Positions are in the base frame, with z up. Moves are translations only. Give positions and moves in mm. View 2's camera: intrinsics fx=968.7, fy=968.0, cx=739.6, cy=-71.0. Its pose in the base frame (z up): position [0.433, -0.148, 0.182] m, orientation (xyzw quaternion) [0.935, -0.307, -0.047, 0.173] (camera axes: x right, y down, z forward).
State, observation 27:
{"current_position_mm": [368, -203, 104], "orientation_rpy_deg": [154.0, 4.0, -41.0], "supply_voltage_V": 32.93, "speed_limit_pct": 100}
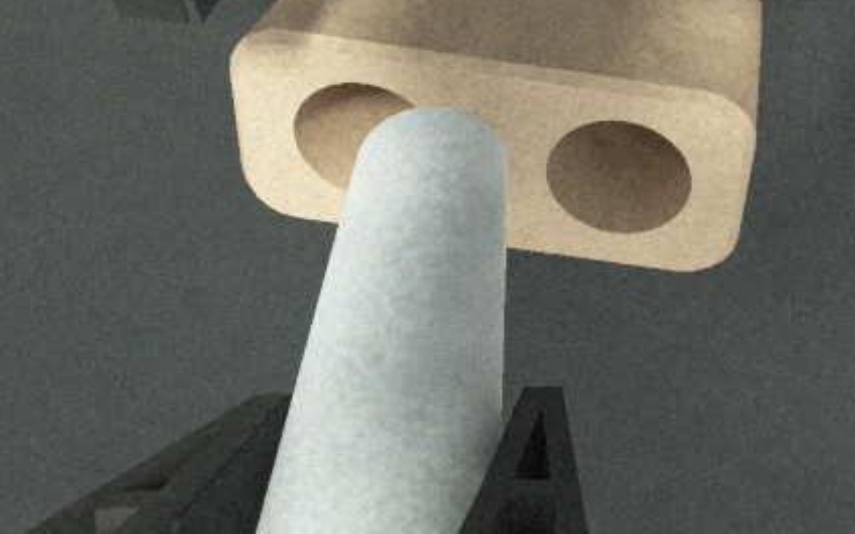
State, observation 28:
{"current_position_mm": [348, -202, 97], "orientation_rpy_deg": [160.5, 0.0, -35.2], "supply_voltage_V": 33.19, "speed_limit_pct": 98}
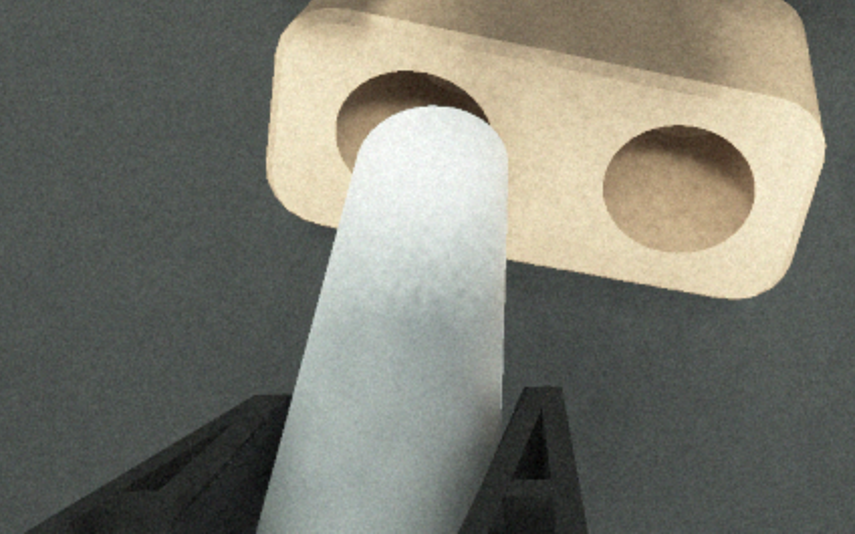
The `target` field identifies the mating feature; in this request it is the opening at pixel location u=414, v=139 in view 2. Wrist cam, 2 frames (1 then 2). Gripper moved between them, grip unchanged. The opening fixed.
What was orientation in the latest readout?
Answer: [160.5, 0.0, -35.2]

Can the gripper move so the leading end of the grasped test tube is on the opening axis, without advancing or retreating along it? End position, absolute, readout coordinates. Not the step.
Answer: [347, -198, 97]
